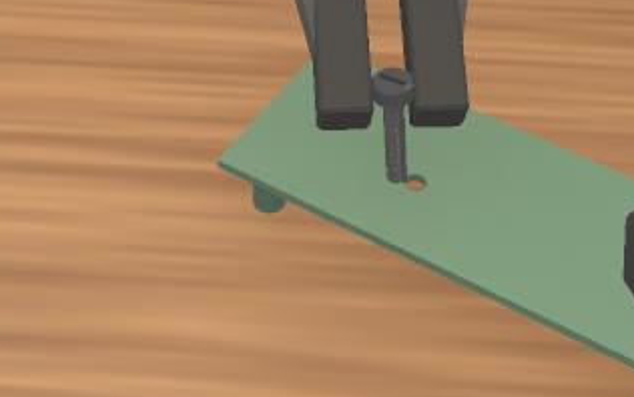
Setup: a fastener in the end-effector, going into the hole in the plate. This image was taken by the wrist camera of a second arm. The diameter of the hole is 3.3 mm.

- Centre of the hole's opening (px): (415, 182)
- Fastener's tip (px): (396, 176)
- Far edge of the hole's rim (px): (415, 174)
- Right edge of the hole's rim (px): (426, 183)
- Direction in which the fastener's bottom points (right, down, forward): [0.10, 0.77, 0.64]
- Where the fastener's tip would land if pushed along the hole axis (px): (395, 186)

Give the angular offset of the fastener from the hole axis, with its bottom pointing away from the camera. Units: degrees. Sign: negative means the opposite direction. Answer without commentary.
-3

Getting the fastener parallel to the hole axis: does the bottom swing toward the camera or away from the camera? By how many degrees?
Away, 3 degrees

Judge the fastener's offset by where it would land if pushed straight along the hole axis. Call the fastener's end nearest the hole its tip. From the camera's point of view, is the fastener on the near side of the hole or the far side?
The near side.

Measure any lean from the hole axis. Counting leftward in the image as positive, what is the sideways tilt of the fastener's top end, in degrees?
6°
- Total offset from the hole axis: 2.9 mm
